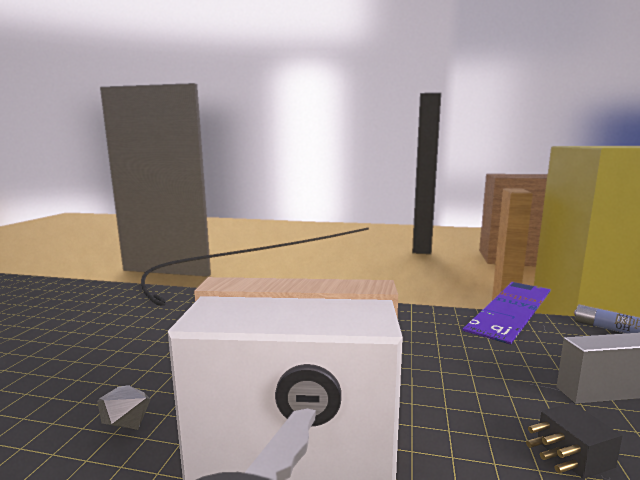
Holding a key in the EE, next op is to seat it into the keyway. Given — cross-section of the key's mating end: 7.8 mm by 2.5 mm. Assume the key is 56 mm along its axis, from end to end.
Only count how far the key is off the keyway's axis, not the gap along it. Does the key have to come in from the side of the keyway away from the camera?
No
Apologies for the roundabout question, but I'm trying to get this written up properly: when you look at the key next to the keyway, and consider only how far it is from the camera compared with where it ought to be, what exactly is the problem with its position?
It's too close to the camera
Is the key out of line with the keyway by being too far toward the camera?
Yes
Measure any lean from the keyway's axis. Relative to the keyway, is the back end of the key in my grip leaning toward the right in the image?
No
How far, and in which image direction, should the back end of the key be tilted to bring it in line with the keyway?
14° to the right
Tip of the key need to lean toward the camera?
Yes
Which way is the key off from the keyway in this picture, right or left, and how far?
Right, 1.6 mm
